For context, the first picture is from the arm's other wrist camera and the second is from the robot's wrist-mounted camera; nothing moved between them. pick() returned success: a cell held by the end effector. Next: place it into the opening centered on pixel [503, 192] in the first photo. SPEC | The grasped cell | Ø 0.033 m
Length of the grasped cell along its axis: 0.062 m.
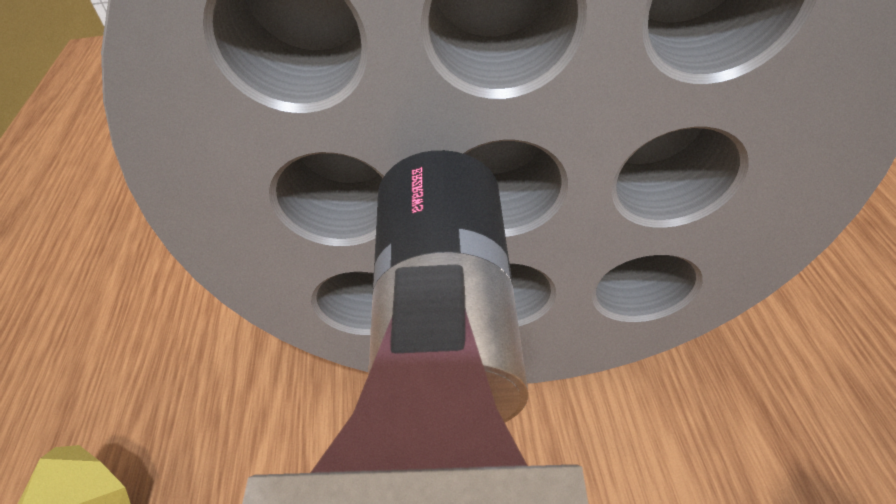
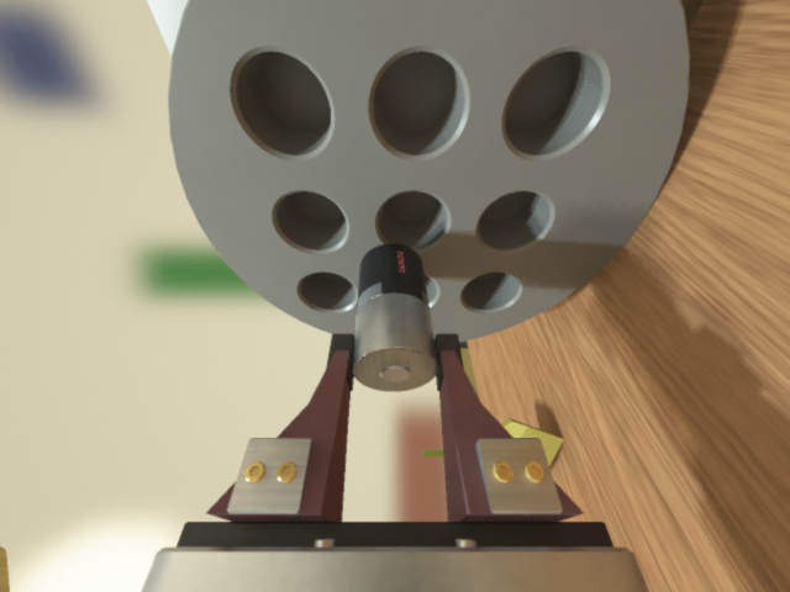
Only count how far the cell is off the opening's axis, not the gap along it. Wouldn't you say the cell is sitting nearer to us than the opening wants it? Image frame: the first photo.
Yes

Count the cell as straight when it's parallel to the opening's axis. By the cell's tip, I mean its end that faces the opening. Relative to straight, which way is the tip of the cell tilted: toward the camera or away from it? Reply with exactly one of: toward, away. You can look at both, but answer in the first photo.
toward

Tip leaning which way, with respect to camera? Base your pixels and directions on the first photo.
Toward the camera.

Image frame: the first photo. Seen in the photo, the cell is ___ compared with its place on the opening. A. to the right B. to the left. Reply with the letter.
B

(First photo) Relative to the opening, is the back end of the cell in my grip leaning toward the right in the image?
Yes

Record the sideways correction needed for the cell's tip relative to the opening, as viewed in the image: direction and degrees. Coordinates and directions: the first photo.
Right, 2°
